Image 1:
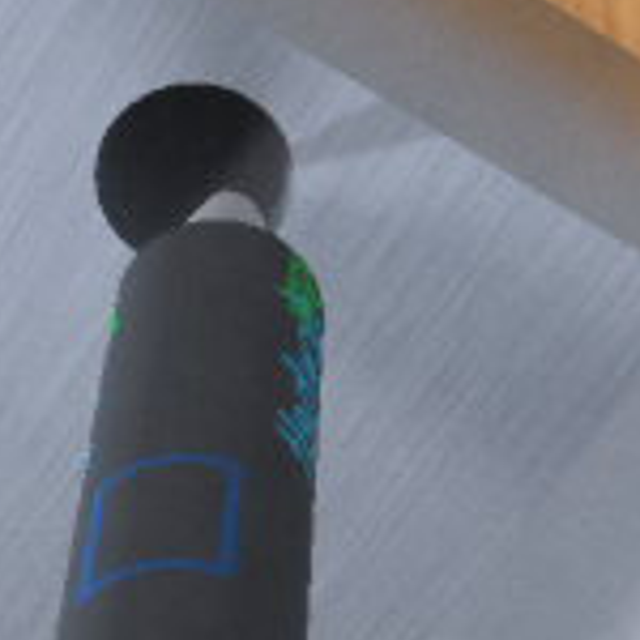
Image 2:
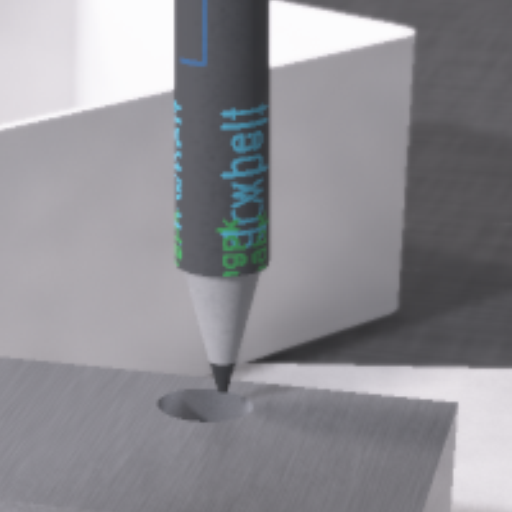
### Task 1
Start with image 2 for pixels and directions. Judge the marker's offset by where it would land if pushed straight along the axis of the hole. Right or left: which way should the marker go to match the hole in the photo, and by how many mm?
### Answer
Left, 2.9 mm
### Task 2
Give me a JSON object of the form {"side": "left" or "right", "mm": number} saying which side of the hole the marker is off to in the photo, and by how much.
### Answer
{"side": "right", "mm": 2.9}
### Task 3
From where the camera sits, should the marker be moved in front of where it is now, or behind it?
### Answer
in front
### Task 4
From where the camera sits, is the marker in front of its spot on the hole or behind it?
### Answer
behind
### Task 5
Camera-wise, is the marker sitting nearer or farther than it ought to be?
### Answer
farther
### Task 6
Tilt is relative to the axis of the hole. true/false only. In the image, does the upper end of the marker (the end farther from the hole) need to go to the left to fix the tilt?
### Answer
false
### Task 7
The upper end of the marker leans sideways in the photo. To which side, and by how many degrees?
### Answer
Left, 2°
